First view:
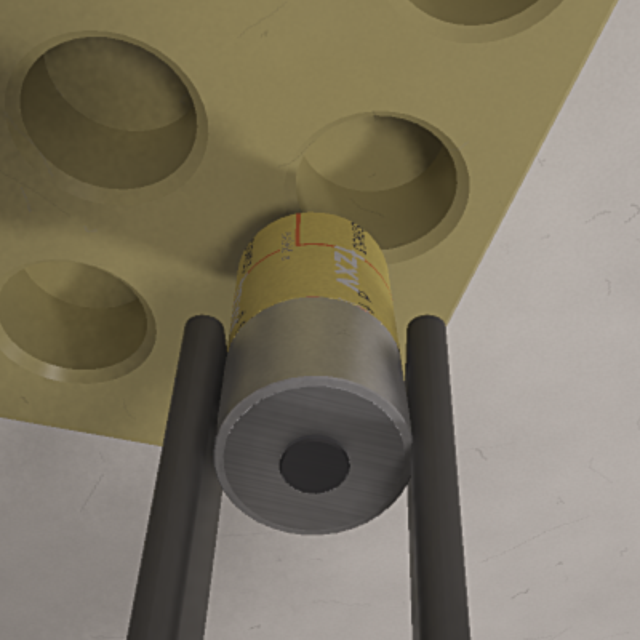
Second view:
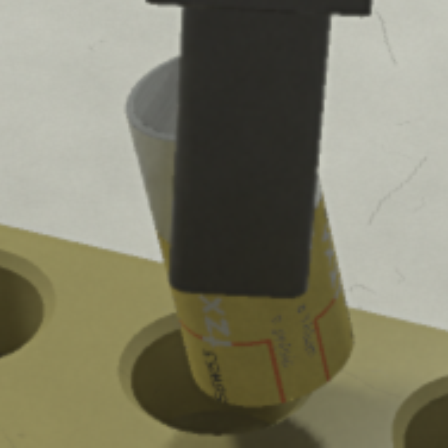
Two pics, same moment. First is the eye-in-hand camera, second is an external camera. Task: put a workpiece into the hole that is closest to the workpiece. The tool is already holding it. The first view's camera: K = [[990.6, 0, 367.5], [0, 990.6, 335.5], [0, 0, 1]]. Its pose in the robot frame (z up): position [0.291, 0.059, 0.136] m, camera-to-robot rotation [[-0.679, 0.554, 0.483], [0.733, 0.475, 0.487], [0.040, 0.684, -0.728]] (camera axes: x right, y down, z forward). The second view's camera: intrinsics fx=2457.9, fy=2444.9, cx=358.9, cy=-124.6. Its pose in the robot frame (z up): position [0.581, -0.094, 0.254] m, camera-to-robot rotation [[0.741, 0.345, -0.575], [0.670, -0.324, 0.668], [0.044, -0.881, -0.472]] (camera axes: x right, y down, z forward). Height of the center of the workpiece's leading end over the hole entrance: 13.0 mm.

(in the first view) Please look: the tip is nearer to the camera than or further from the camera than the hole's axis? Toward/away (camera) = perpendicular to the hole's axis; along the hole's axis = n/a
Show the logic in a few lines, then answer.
The first view: tip at (313, 280), hole at (377, 193)
The second view: tip at (273, 353), hole at (218, 368)
Let g be the gap along the axis, d the offset away from the first view's camera, and s the offset to the right in the first view
s ≈ -11.7 mm
In the first view it looks 14.0 mm out along the axis: 0.58 g + 0.82 d + 0.05 s = 14.0
In the second view it looks 2.5 mm out along the axis: 0.77 g - 0.01 d + 0.64 s = 2.5
Solving: g = 13.1 mm, d = 8.5 mm
=> Further
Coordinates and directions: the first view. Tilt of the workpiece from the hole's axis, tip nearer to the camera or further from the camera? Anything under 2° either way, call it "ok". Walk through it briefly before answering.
Tip at (313, 280)
50 mm back along its center line: (314, 461)
If it were straight, that would be at (313, 518)
The difference has a component of 49.8 px nearer to the camera
At about 4.72 px/mm, that's 49.8 / 4.72 = 10.6 mm
Its rear end leans asin(10.6 / 50) = 12° that way, so its tip points further from the camera
=> Further
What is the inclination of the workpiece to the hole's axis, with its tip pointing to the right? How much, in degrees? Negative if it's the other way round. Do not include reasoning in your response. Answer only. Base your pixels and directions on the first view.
-1
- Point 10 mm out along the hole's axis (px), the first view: (379, 227)
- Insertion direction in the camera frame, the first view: [-0.04, -0.68, 0.73]
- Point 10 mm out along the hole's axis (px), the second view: (219, 320)
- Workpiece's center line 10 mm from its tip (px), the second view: (261, 303)
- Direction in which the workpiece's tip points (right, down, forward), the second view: [0.17, 0.87, 0.46]
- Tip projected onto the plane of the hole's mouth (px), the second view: (270, 416)
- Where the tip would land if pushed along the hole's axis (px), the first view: (313, 234)
